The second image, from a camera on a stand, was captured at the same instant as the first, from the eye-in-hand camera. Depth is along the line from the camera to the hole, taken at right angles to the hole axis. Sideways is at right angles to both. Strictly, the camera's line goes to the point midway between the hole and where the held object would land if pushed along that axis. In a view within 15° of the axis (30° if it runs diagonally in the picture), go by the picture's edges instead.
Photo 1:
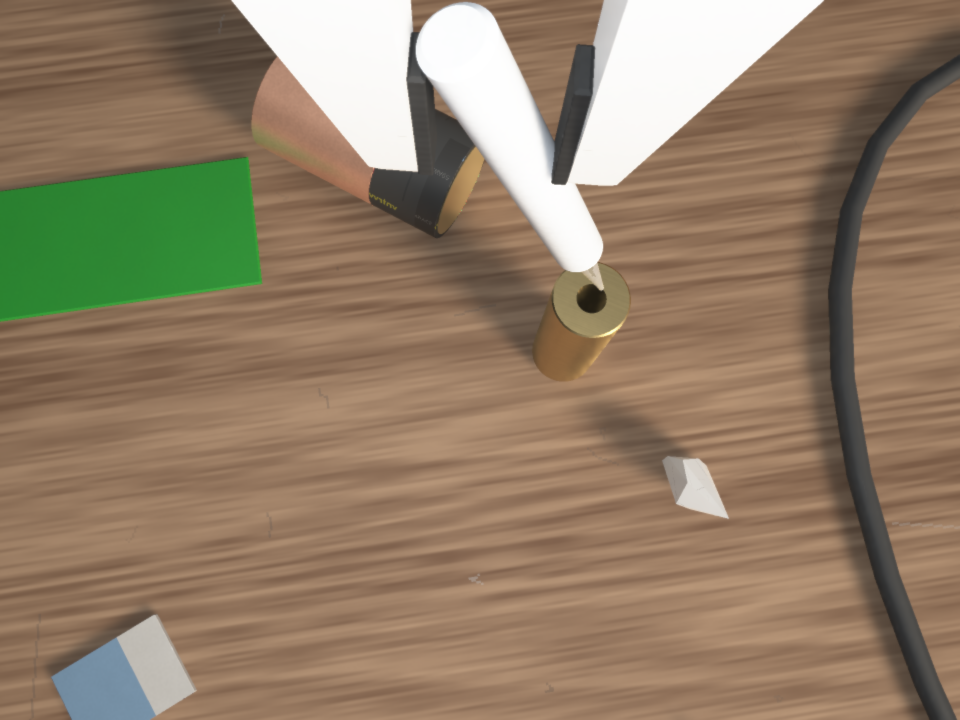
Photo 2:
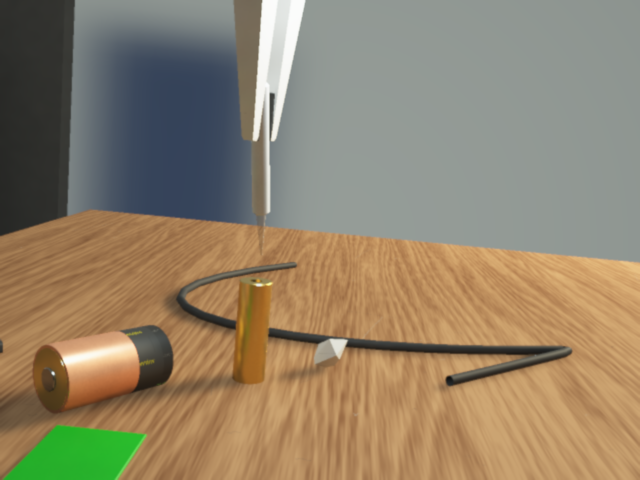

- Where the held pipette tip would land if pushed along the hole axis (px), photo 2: [259, 281]
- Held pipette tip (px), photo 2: [261, 255]

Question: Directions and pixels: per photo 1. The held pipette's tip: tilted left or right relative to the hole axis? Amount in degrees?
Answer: Right, 16°

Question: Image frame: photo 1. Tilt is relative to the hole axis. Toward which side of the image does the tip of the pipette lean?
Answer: Right
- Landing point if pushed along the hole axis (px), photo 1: [590, 306]
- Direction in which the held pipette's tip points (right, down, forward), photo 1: [0.30, 0.18, 0.94]
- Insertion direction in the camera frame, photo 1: [-0.01, 0.19, 0.98]
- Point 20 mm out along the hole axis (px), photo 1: [605, 272]
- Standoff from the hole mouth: 0.0149 m

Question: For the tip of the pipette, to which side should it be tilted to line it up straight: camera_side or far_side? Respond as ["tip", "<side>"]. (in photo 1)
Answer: ["tip", "camera_side"]

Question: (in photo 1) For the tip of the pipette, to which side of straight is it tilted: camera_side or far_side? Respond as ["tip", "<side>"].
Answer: ["tip", "far_side"]
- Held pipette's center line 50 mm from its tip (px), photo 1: [550, 202]
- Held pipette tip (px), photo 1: [601, 287]
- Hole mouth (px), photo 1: [591, 298]
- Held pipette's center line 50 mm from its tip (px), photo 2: [260, 171]

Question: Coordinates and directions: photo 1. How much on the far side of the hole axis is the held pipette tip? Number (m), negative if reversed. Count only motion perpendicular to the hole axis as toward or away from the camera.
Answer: -0.0017

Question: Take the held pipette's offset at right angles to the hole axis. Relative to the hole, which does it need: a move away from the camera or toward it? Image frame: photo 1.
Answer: away
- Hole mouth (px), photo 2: [256, 280]
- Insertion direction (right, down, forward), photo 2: [-0.09, 0.98, 0.16]
